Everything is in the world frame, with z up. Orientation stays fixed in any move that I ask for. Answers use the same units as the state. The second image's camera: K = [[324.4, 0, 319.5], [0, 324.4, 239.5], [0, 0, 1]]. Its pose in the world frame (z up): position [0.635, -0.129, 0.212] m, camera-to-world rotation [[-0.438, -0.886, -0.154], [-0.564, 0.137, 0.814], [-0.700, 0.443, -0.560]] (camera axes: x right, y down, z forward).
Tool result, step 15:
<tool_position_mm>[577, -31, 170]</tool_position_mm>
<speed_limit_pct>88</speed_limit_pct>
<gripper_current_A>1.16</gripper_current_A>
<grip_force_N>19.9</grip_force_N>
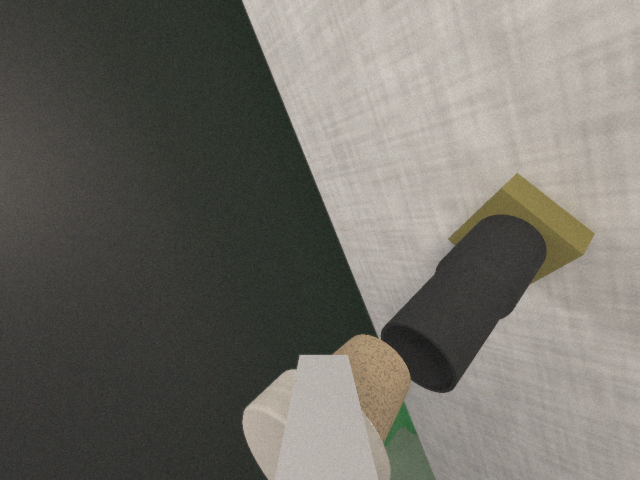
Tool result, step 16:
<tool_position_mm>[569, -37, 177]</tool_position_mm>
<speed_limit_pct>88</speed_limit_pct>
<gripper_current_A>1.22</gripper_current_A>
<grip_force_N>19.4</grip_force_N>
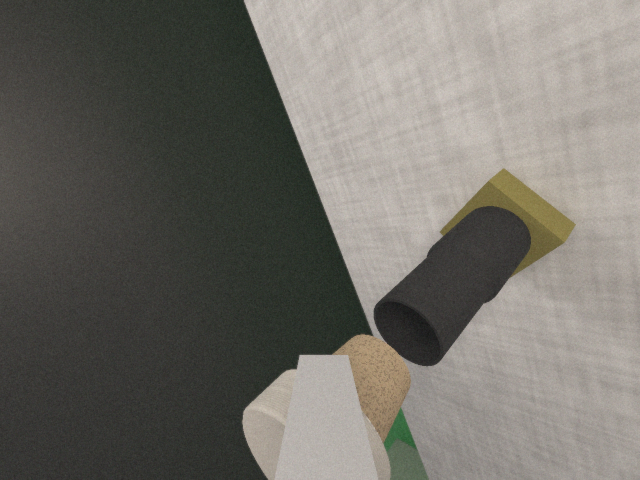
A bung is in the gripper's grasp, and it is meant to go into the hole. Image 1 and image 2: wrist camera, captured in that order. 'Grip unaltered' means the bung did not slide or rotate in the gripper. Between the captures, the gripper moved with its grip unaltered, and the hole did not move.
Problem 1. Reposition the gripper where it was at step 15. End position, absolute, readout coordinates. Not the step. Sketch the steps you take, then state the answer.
Now at [569, -37, 177]
Move by [8, 6, -7]
x: 569 + 8 = 577
y: -37 + 6 = -31
z: 177 - 7 = 170
Answer: [577, -31, 170]
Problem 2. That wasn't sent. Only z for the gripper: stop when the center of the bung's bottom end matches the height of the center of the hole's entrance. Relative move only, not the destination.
[0, 0, -23]
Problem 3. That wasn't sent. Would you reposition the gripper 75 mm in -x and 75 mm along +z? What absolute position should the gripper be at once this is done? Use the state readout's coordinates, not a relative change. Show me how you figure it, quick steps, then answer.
Now at [569, -37, 177]
Move by [-75, 0, 75]
x: 569 - 75 = 494
y: -37 + 0 = -37
z: 177 + 75 = 252
Answer: [494, -37, 252]
